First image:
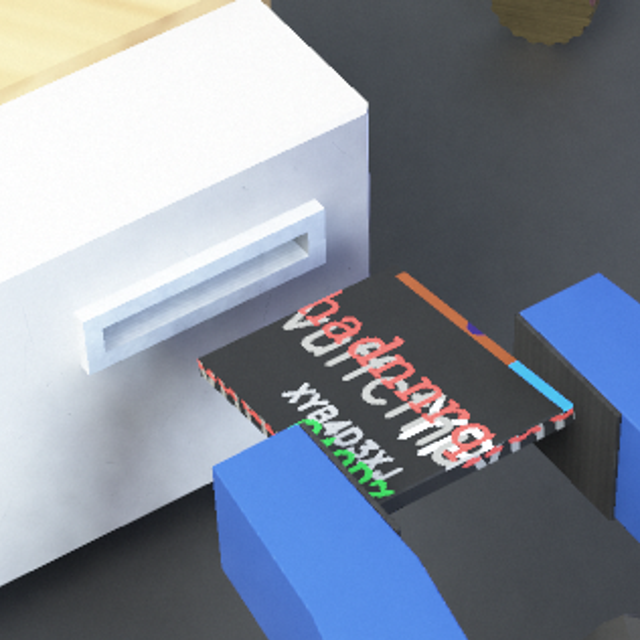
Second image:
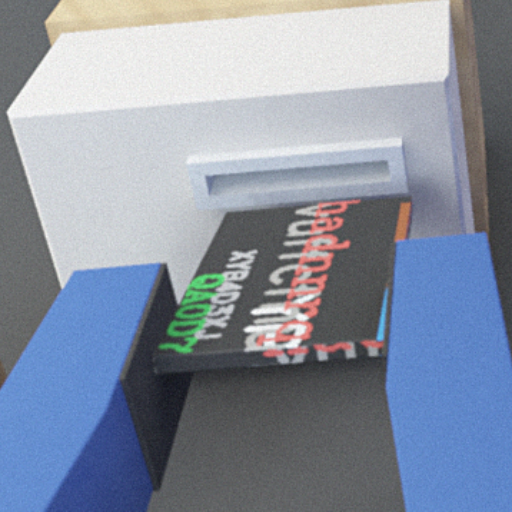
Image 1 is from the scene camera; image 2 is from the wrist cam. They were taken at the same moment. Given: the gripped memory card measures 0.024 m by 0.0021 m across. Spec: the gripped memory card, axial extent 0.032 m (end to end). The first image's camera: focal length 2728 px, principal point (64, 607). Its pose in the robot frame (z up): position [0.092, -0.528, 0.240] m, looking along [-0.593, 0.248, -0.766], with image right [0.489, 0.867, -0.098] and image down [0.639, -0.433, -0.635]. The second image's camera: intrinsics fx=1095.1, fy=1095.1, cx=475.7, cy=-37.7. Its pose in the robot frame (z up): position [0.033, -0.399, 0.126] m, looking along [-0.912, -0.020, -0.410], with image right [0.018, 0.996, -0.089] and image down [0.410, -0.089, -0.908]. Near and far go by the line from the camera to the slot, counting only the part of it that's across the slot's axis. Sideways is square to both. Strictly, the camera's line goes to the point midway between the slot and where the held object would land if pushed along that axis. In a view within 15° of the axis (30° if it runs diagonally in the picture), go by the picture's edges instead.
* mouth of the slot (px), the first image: (207, 291)
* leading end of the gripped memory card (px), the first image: (297, 318)
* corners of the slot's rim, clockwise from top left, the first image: (102, 328), (308, 231), (309, 255), (105, 352)
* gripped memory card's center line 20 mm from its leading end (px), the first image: (402, 407)
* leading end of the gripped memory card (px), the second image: (319, 210)
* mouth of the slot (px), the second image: (297, 178)
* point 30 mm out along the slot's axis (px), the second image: (263, 334)
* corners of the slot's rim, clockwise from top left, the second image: (204, 175), (387, 159), (390, 181), (209, 196)
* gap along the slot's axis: 11 mm
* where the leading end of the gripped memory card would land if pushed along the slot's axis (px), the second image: (328, 162)
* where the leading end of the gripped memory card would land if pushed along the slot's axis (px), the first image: (243, 259)

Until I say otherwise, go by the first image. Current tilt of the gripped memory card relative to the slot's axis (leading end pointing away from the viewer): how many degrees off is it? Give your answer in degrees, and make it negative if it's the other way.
+9.9

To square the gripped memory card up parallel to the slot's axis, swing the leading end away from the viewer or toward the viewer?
toward

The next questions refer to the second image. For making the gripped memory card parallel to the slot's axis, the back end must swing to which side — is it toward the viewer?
no

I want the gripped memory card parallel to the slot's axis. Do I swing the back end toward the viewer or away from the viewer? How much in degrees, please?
9.9° away

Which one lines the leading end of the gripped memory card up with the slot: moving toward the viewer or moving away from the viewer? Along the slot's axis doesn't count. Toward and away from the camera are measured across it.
away

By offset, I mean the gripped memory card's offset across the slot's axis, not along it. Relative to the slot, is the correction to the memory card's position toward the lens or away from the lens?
Away from the lens
